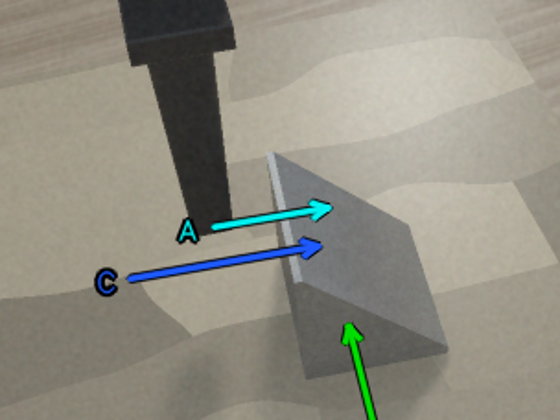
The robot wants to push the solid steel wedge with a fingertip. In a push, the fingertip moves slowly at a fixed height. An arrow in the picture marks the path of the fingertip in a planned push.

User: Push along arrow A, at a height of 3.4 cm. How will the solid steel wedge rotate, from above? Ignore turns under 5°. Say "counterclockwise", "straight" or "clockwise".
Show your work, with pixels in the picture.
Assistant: The push goes from (214, 227) to (327, 207).
In the picture, it goes mostly right.
The center of mass is at (338, 272). Projected to the push's height, it's at (335, 227).
The push's line passes above the center of mass.
Pushing right, above the center of mass, turns it clockwise.
Answer: clockwise
